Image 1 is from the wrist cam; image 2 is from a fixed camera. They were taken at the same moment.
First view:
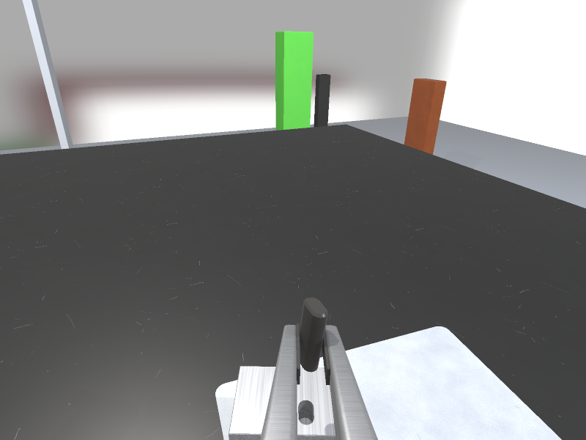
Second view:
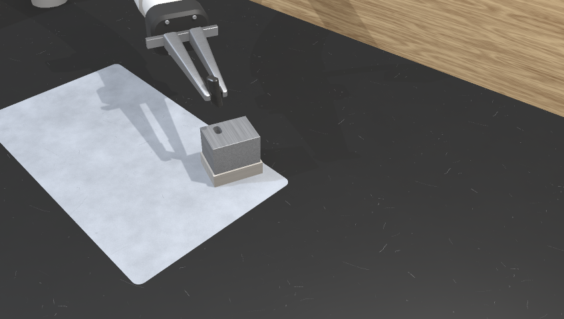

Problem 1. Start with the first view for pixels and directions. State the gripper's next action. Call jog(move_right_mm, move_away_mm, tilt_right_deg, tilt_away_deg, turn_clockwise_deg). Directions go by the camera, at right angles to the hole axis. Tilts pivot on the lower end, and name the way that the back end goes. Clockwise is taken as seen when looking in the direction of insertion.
jog(1.0, -1.4, -5, 0, 27)
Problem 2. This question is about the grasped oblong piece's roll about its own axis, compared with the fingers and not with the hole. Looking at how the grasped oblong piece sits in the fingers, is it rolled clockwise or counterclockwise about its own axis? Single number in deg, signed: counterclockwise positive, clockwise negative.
27
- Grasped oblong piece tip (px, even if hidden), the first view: (306, 362)
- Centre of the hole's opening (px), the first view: (306, 412)
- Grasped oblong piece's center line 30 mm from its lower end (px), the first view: (314, 316)
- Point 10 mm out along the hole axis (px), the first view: (306, 399)
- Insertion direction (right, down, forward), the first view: [-0.02, 0.90, 0.44]
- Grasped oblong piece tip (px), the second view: (217, 105)
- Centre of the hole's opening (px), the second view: (217, 130)
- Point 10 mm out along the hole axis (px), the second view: (217, 123)
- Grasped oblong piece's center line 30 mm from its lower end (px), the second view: (213, 82)
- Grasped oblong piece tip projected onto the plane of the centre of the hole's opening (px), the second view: (218, 130)
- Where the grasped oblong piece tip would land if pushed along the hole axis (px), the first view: (304, 409)
